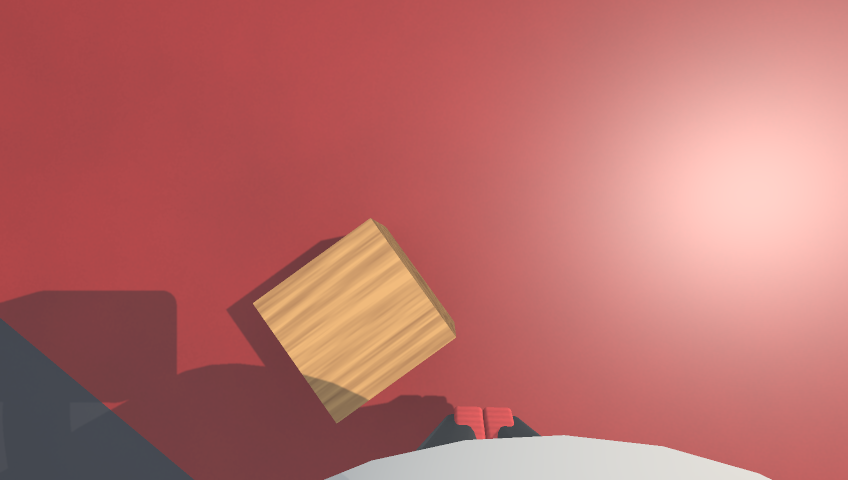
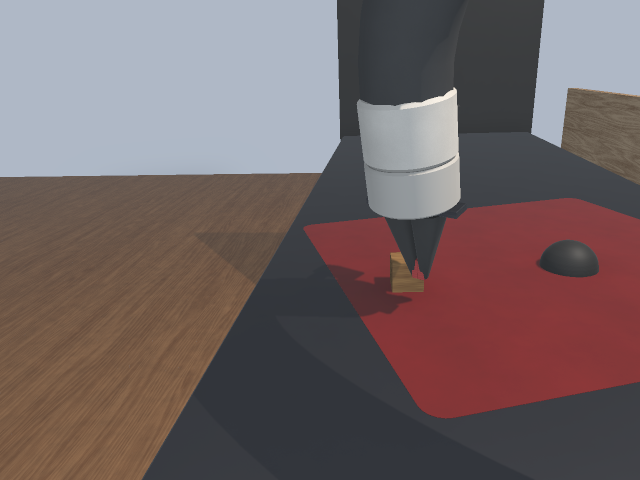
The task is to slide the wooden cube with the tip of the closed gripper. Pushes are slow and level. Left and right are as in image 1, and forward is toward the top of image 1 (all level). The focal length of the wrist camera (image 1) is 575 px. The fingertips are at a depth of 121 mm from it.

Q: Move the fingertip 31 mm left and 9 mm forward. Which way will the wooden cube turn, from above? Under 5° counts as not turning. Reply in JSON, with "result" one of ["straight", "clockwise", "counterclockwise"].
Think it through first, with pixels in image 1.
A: The push goes from (482, 423) to (334, 379).
In image 1, it goes mostly left.
The center of mass is at (364, 313). Projected to the push's height, it's at (358, 317).
The push's line passes below the center of mass.
Pushing left, below the center of mass, turns it clockwise.
Answer: {"result": "clockwise"}
